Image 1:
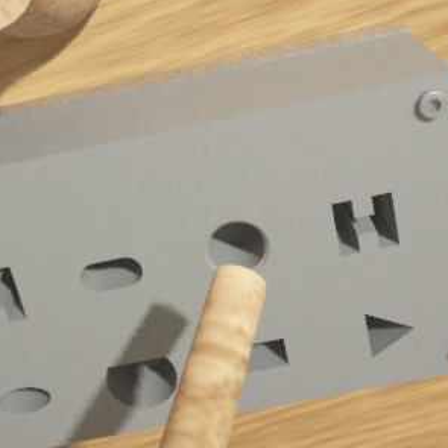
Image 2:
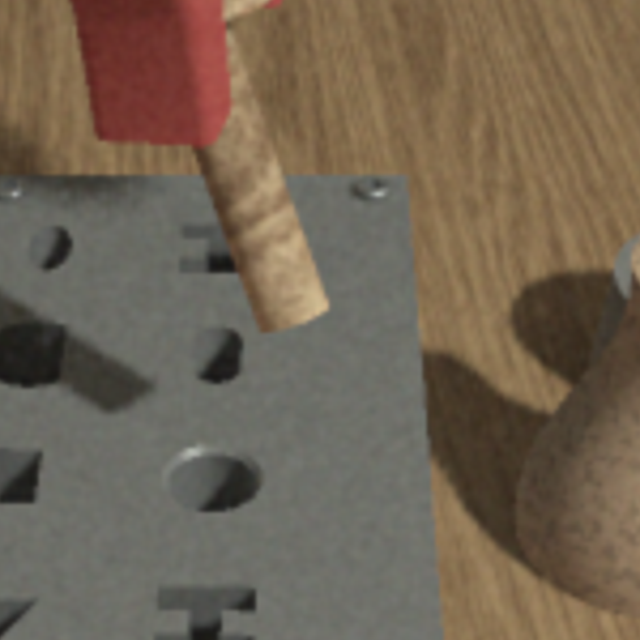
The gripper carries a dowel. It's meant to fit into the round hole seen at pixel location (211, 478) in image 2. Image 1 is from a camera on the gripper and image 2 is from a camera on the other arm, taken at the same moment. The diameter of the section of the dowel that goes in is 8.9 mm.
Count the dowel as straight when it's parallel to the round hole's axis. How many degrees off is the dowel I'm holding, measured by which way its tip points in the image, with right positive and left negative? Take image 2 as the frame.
20°

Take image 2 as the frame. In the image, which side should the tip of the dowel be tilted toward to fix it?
Left

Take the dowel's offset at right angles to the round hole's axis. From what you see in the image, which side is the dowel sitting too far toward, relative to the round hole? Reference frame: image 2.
The right

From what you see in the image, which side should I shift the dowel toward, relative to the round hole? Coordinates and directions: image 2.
The left

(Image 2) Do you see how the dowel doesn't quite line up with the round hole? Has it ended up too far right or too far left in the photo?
It's ended up too far right.

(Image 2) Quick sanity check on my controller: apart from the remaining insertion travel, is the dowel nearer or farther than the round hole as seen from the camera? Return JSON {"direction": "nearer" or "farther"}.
{"direction": "nearer"}

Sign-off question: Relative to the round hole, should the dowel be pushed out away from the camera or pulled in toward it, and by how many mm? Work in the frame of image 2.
Out away from the camera, 0.7 mm

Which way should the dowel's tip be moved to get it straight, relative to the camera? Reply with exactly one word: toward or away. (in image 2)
away

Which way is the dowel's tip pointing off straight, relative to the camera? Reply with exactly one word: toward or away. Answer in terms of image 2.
toward
